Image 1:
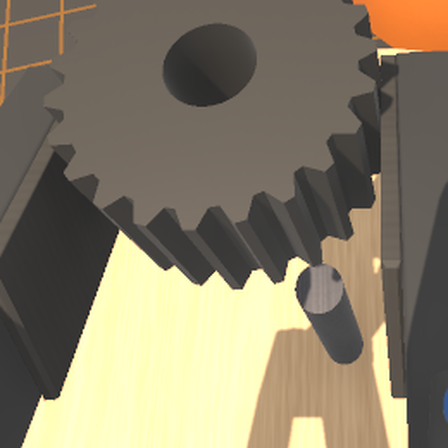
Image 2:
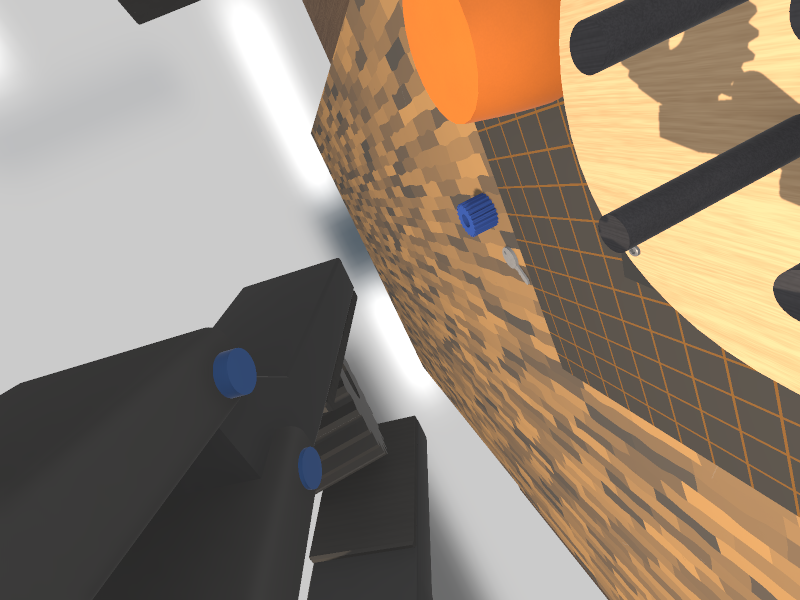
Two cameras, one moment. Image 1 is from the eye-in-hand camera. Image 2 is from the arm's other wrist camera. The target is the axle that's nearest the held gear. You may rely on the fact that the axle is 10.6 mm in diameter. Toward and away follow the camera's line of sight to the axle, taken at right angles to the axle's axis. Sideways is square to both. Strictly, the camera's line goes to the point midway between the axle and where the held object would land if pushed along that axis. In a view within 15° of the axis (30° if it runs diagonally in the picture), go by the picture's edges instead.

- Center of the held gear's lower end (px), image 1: (249, 145)
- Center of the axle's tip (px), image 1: (319, 287)
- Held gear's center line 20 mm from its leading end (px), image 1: (214, 72)
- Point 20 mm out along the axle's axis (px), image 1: (307, 261)
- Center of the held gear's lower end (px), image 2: (349, 377)
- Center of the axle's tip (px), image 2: (613, 234)
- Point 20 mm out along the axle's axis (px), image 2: (546, 269)
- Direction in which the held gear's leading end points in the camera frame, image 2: [0.88, -0.46, 0.10]
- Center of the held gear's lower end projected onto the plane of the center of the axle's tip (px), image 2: (613, 236)
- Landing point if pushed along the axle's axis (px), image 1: (315, 287)

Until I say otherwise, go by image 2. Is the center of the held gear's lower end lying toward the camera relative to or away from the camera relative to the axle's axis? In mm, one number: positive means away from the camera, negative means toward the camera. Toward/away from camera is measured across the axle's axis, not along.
0.5
